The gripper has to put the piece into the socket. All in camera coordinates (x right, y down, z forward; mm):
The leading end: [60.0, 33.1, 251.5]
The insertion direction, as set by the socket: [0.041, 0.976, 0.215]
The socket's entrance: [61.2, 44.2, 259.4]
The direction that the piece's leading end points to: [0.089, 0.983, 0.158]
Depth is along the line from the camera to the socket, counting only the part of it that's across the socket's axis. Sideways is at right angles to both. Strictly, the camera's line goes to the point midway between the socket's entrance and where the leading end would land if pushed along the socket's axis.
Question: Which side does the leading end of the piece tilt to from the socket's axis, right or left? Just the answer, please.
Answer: right

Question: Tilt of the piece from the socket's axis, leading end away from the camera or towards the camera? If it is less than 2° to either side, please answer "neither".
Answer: towards

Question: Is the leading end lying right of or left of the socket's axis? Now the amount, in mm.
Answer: 0.6 mm right

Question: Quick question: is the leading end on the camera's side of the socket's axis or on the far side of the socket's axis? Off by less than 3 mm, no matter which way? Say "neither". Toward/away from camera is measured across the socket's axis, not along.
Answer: camera's side
